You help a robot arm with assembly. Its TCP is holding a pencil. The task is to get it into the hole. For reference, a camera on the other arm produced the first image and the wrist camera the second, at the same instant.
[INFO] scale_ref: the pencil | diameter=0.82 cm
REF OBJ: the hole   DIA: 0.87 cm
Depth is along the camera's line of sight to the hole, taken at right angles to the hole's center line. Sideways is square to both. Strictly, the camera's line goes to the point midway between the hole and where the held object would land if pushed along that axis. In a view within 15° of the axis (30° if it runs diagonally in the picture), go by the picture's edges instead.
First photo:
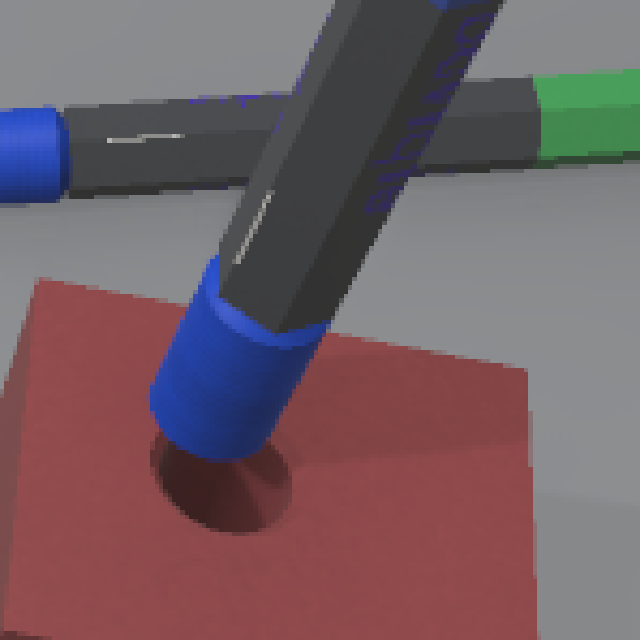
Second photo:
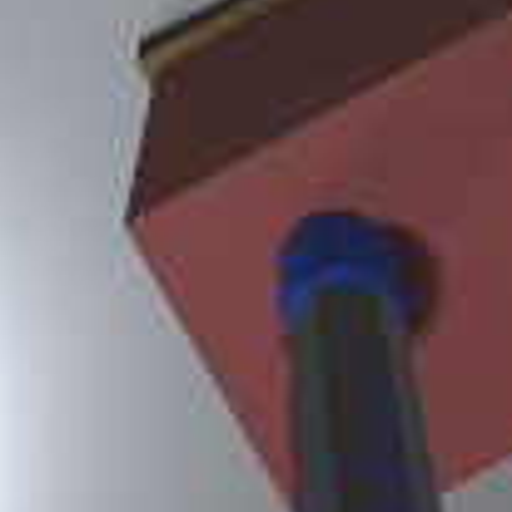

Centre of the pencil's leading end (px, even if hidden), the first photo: (206, 418)
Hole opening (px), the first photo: (229, 469)
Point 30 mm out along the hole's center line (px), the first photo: (367, 149)
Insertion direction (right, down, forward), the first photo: [-0.13, 0.59, 0.79]
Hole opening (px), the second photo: (380, 289)
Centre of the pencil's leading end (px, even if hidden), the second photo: (334, 260)
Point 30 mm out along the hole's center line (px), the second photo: (388, 489)
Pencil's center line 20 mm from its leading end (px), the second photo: (349, 373)
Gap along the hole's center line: 0.000 m
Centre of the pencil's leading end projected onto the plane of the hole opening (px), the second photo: (334, 258)
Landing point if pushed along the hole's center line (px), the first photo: (205, 421)
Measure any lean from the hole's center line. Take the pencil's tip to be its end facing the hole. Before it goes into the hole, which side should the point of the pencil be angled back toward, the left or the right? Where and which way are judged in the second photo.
It should be angled back toward the right.
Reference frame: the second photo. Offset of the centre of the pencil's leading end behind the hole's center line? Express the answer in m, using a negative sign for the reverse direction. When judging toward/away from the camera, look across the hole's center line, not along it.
-0.002
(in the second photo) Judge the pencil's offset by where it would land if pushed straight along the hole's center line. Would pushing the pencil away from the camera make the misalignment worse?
No
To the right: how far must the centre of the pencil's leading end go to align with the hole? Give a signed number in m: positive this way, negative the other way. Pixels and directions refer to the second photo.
0.003
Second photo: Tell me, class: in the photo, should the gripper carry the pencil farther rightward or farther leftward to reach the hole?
It should carry it farther rightward.
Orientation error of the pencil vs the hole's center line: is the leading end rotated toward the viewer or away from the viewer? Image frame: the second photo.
Away
